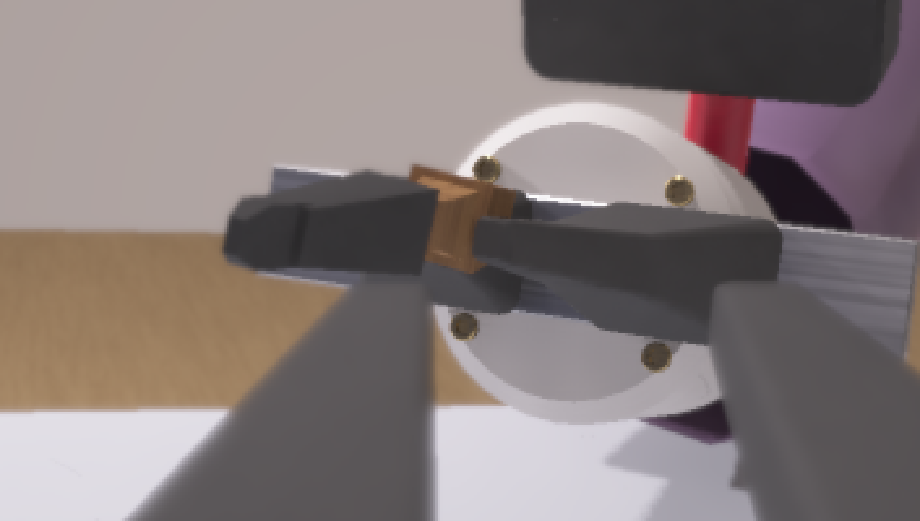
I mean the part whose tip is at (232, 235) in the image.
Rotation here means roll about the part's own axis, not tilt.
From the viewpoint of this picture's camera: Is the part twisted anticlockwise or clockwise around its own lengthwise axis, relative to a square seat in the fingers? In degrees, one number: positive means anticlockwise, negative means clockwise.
-8
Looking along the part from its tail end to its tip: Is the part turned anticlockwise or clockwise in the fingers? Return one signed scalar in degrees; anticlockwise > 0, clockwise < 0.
8
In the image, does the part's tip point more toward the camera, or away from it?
toward
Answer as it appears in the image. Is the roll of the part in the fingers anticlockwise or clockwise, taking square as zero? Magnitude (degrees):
clockwise, 8°
